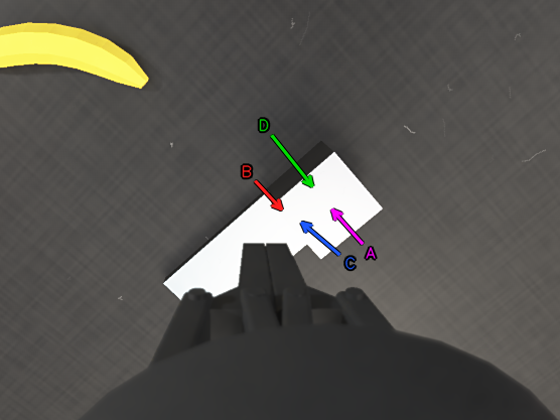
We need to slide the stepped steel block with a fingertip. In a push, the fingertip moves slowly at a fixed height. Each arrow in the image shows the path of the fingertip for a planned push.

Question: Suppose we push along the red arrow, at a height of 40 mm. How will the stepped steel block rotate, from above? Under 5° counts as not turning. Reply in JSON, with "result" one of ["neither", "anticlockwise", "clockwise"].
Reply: {"result": "neither"}
